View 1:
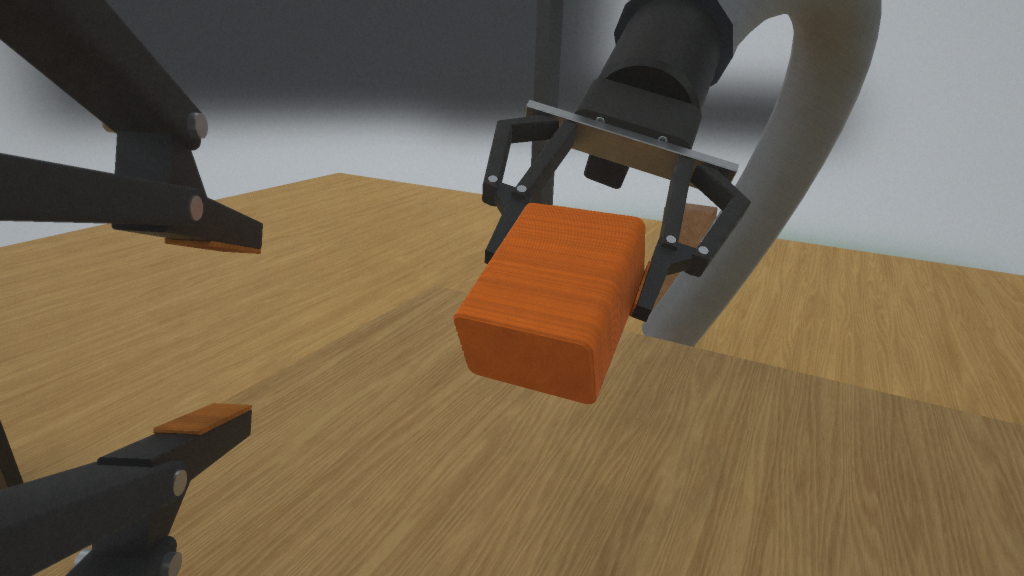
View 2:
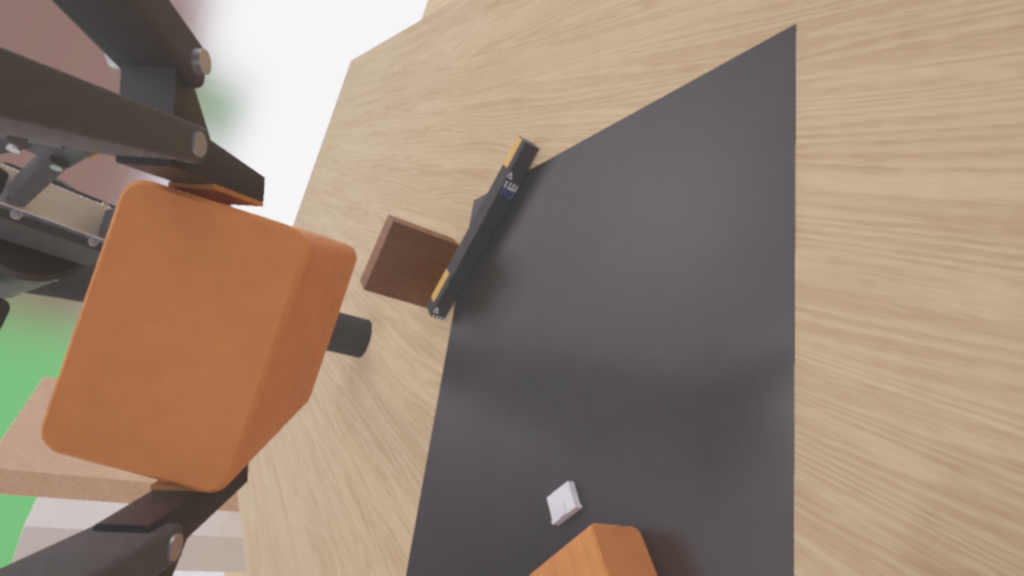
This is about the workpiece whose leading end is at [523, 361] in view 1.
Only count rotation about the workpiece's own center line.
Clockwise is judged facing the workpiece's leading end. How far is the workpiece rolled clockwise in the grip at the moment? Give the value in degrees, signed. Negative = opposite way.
-15.2
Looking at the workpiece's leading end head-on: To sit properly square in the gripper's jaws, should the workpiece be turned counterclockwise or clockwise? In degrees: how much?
15.2° clockwise
